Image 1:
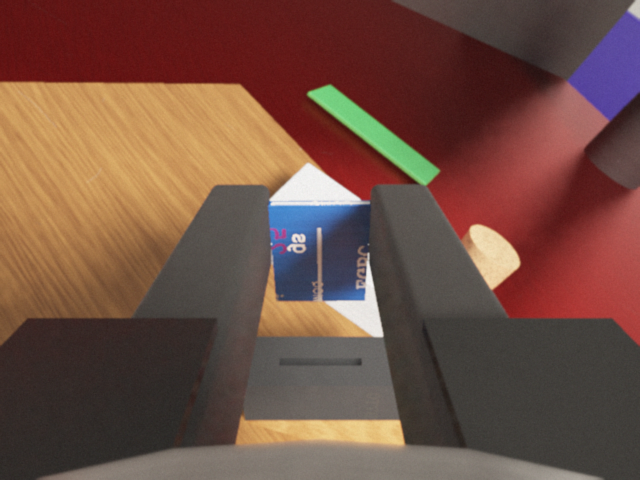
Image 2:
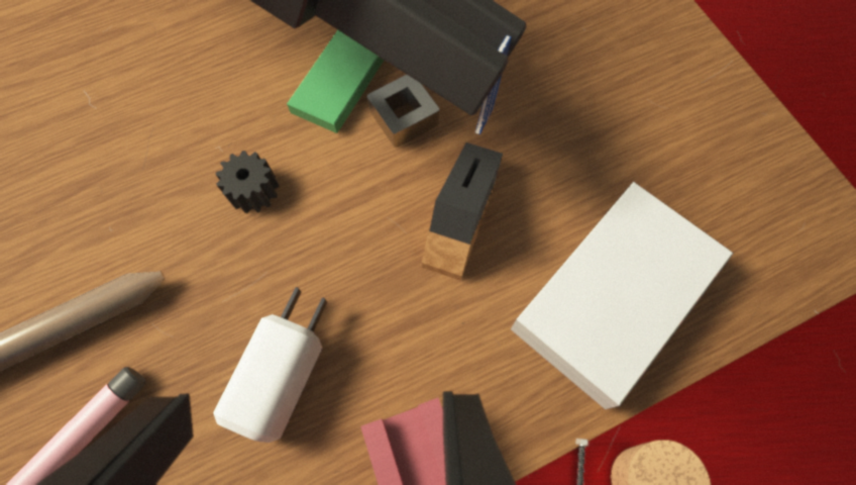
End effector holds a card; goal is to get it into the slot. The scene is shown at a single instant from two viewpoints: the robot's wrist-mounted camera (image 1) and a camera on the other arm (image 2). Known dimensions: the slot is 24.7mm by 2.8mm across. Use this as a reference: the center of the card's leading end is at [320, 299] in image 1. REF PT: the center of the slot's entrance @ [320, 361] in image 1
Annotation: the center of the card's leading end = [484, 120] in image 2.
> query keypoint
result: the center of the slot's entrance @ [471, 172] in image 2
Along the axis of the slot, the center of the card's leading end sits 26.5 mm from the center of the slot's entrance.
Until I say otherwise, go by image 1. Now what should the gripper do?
It's lined up and straight, so guide it straight in.
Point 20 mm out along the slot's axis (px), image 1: [320, 315]
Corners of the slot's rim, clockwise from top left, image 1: [279, 358], [361, 358], [362, 365], [278, 365]
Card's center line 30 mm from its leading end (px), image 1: [319, 209]
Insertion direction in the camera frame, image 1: [0.00, 0.77, 0.63]
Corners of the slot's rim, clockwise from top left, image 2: [475, 157], [480, 159], [467, 188], [461, 186]
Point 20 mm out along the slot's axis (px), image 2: [481, 134]
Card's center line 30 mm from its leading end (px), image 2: [501, 51]
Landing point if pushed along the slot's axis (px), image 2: [471, 172]
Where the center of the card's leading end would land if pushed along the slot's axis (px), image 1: [320, 361]

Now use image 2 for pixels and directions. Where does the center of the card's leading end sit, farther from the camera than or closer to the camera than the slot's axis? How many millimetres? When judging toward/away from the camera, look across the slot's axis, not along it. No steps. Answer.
0.0 mm

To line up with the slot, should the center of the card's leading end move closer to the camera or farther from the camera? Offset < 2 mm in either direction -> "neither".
neither
